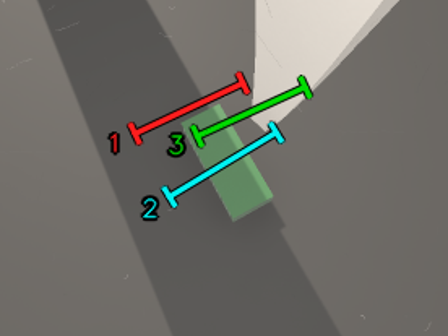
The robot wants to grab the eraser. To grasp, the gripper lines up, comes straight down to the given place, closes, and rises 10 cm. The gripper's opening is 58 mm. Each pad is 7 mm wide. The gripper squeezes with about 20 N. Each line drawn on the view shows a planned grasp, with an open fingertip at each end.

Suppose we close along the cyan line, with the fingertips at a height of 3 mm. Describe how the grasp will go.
It's held firmly, and lifts cleanly.
